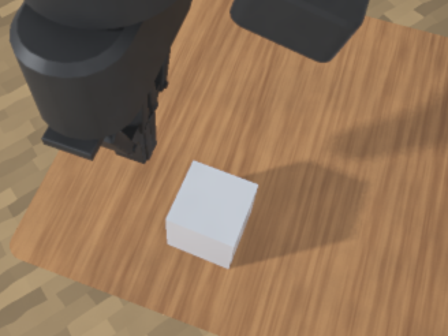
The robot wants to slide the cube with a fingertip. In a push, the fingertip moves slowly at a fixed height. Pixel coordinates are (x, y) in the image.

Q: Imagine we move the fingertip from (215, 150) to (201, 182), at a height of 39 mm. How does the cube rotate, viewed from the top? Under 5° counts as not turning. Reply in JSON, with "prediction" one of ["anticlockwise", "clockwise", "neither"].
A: {"prediction": "anticlockwise"}
